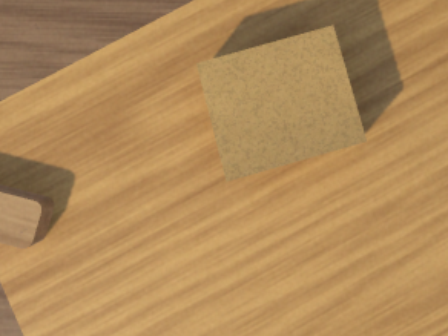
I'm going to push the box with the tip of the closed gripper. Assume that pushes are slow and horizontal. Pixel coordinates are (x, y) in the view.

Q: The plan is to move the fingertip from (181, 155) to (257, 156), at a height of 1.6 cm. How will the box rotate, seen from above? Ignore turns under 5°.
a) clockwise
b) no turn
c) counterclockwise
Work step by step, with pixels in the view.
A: In the view, it goes mostly right.
The center of mass is at (281, 102).
The push's line passes below the center of mass.
Pushing right, below the center of mass, turns it counterclockwise.
Answer: c
